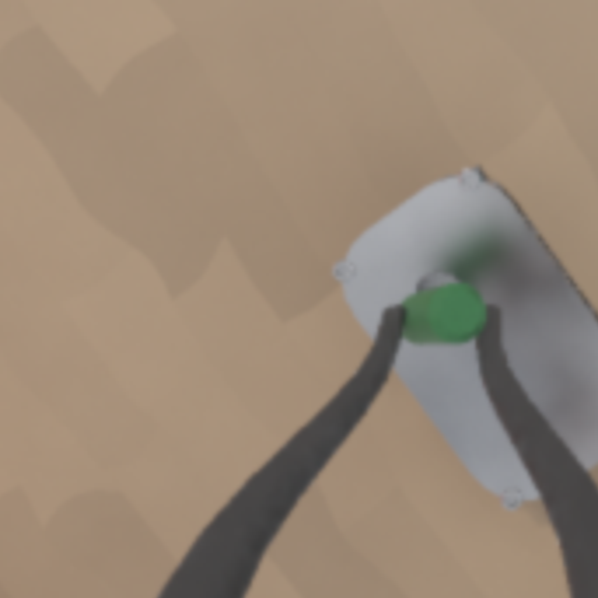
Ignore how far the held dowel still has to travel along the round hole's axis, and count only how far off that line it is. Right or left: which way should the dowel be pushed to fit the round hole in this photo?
It should be pushed to the right.
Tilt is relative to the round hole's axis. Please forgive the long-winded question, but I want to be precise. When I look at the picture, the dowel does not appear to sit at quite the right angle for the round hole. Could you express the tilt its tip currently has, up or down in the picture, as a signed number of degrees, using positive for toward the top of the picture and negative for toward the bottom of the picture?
-15°
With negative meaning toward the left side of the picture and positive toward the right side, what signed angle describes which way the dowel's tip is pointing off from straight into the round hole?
-23°
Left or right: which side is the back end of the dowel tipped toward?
Right
